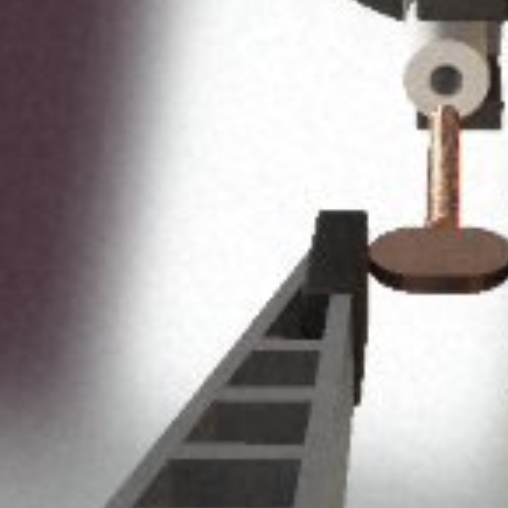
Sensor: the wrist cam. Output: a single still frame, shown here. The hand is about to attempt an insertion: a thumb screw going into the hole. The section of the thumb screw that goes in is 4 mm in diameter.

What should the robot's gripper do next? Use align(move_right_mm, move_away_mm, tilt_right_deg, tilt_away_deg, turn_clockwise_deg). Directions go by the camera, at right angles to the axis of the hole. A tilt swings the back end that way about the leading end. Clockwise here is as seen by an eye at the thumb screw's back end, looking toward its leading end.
align(0.2, 0.2, 1, 0, 0)
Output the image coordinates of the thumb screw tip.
(444,117)
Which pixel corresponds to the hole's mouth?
(446,80)
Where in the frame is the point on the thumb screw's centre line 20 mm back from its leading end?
(443,186)
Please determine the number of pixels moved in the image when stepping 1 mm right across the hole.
7.2
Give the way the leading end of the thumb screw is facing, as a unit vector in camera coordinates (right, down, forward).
[0.01, -0.38, 0.93]
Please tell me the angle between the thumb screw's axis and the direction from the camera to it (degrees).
24
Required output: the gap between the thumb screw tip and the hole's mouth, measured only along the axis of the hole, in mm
12.7
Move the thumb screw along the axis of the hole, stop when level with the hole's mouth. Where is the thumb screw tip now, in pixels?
(444,79)
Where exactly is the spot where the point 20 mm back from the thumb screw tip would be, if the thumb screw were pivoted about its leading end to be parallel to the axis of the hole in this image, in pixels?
(445,187)
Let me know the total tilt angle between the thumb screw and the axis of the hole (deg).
1
